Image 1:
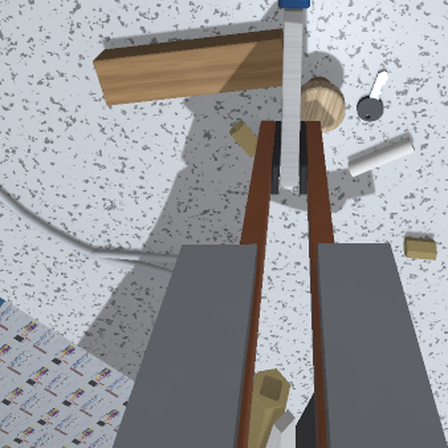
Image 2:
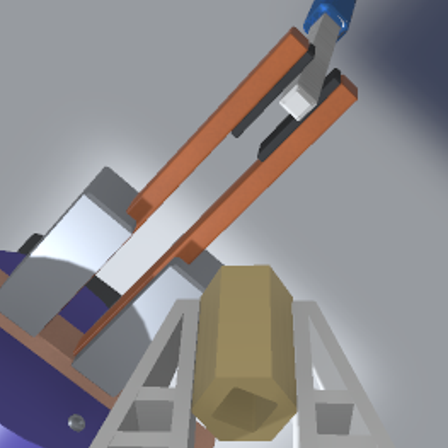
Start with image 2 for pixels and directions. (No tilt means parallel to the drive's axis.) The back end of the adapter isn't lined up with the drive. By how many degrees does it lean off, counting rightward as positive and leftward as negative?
+11°

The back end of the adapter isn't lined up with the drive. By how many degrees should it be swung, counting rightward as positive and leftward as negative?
-11°

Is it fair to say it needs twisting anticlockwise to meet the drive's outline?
No

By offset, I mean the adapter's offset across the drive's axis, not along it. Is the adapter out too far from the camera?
Yes

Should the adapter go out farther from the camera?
No

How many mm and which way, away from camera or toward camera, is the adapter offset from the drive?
4 mm away from the camera.

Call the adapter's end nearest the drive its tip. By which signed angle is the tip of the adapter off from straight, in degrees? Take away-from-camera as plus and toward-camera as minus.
-2°

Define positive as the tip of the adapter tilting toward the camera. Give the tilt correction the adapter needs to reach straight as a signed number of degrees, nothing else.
-2

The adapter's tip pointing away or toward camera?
toward

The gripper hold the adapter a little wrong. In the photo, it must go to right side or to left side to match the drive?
Left side

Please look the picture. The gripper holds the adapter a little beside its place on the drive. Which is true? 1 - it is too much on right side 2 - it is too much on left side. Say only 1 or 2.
1
